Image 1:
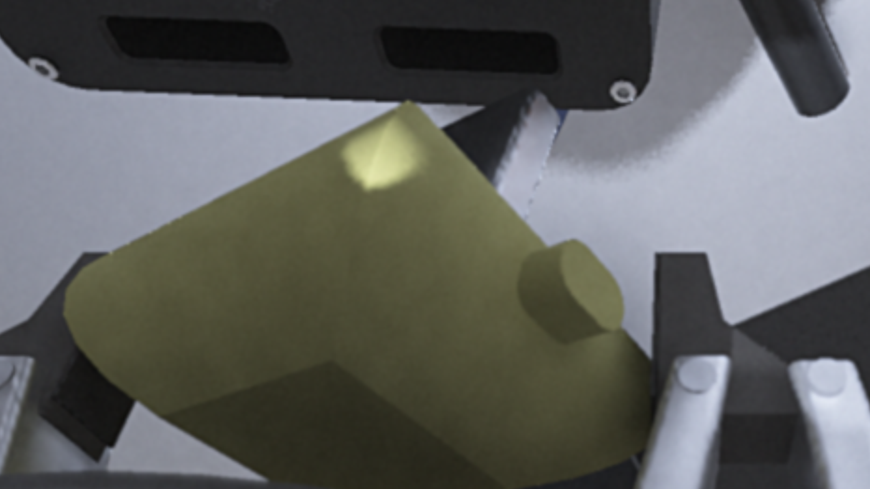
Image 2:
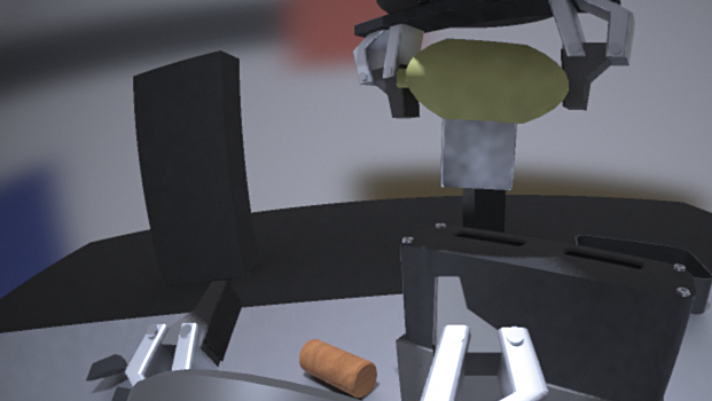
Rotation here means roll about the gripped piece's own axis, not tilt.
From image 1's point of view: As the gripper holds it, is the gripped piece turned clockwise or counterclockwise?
counterclockwise
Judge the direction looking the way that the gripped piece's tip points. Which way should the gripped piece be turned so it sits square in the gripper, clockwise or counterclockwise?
clockwise
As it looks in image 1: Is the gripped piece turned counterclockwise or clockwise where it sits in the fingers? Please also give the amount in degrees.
counterclockwise, 30°
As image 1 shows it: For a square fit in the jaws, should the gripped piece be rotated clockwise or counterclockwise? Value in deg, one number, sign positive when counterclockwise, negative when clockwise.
-30
